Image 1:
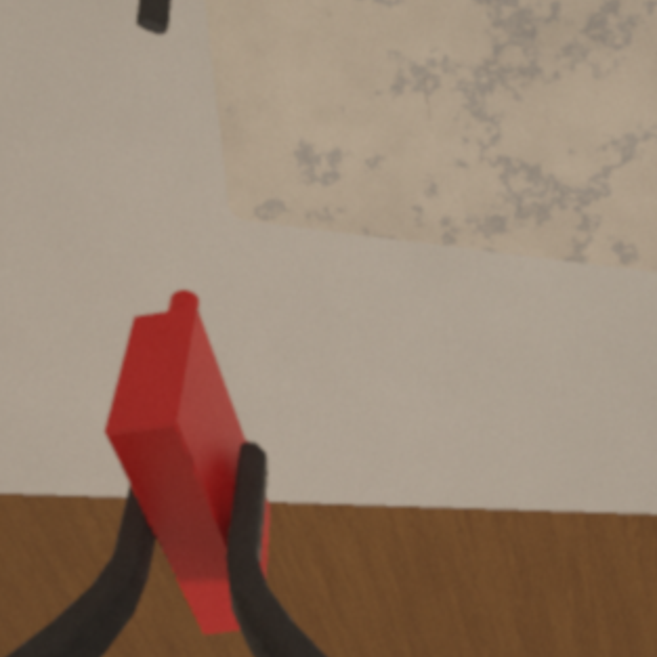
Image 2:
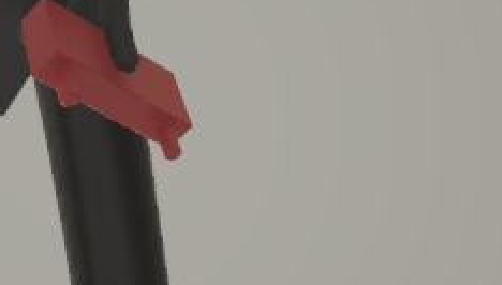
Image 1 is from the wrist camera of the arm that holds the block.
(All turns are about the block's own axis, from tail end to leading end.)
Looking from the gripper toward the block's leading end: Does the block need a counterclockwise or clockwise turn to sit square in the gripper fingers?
clockwise
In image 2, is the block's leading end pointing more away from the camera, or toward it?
toward
